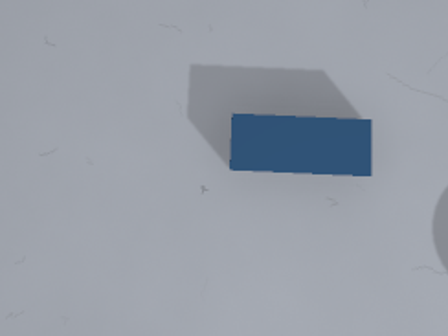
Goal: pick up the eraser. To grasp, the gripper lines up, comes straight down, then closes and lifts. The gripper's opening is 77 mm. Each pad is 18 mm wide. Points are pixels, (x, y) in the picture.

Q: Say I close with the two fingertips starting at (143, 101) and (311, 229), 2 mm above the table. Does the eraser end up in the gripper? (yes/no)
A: no
